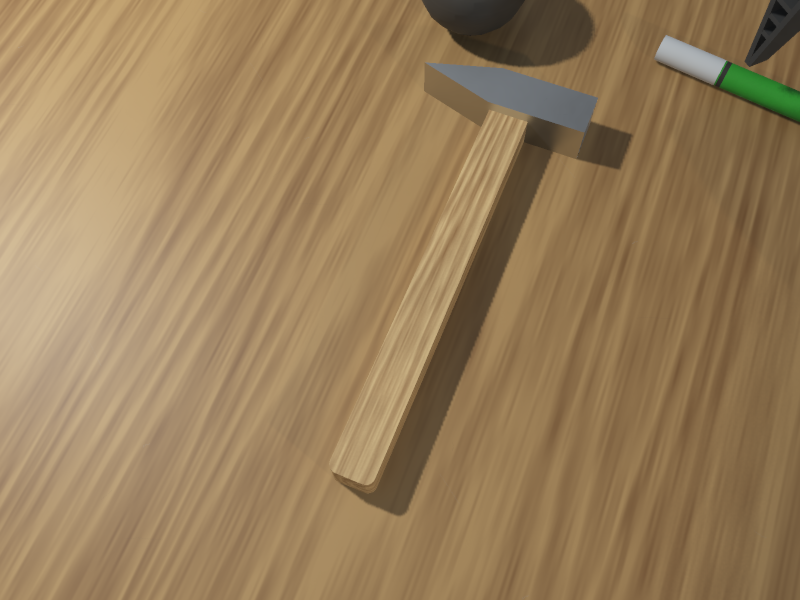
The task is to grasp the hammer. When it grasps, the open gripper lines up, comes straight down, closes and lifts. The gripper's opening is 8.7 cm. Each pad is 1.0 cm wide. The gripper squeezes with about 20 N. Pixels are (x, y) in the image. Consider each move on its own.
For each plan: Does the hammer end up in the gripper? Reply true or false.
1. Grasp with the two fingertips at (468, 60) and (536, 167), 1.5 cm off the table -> false
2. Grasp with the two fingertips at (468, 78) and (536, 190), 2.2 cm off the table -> false
